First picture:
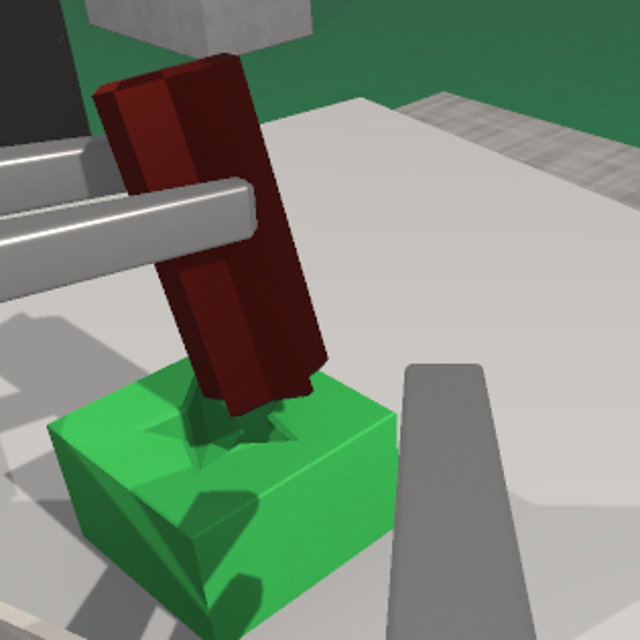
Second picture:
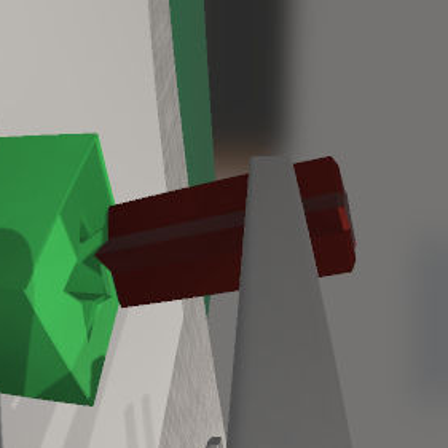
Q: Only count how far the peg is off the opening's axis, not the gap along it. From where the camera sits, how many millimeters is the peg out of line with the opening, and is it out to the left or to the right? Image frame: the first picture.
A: 9.6 mm, to the right
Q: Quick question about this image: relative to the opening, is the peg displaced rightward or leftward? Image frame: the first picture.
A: It's displaced rightward.
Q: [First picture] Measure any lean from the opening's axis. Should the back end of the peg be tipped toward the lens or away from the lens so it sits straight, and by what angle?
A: Toward the lens, 14°
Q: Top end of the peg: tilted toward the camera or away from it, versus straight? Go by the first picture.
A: Away
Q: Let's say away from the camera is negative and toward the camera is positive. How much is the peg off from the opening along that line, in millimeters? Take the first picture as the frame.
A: -1.3 mm
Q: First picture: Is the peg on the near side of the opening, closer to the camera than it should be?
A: No
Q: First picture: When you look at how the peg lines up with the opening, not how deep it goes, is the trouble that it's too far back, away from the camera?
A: Yes
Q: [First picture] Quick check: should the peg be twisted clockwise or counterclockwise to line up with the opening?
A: counterclockwise
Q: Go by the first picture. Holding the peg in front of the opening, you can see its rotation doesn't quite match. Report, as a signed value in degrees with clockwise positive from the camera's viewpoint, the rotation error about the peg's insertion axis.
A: +15 degrees
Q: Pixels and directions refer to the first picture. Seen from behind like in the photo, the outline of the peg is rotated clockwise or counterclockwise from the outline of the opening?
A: clockwise
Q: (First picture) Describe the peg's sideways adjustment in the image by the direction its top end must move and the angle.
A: Right, 10°
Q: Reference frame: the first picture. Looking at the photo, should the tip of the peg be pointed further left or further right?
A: It should be pointed further left.
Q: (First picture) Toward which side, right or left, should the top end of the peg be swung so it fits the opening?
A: right
